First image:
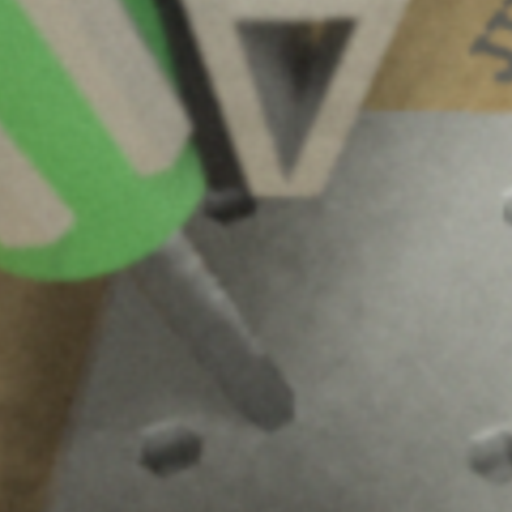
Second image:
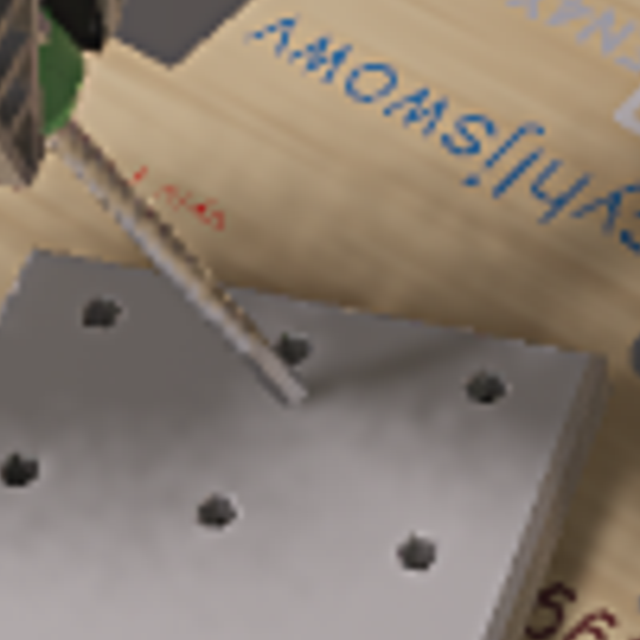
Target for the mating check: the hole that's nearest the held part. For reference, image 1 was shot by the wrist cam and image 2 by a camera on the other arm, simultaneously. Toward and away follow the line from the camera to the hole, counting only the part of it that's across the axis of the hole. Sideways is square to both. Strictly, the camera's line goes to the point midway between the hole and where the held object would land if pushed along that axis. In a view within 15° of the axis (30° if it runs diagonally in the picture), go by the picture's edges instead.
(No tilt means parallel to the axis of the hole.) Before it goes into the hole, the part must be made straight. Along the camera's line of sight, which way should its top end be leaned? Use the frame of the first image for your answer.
Away from the camera

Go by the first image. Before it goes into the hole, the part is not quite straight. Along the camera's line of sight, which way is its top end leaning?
Toward the camera

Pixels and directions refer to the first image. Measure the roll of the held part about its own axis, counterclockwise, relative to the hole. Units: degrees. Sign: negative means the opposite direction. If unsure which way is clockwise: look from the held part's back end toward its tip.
1

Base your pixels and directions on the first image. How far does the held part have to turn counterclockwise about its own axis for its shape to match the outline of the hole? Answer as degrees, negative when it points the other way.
-1

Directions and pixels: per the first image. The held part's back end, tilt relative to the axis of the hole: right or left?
left

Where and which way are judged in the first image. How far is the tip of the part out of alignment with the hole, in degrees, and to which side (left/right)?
7 degrees, right
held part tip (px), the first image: (271, 408)
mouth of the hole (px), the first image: (169, 446)
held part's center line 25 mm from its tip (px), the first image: (194, 306)
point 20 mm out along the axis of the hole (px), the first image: (105, 260)
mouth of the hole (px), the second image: (291, 348)
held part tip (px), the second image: (293, 394)
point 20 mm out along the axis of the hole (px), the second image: (263, 238)
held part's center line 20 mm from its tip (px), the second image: (198, 286)
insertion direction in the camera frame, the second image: [0.04, 0.66, 0.75]
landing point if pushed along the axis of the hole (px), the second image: (294, 398)
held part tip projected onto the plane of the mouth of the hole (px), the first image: (273, 415)

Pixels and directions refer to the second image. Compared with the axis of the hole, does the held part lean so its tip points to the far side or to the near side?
near side
